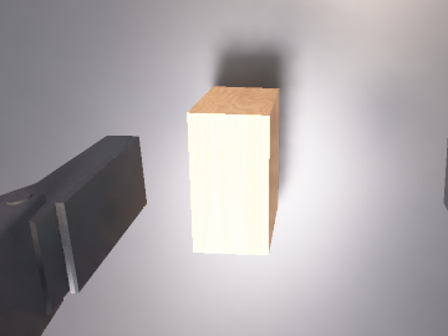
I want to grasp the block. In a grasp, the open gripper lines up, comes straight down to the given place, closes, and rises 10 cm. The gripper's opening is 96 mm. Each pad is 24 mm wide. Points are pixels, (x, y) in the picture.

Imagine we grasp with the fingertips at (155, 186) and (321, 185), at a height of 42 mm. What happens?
It's held firmly, and lifts cleanly.
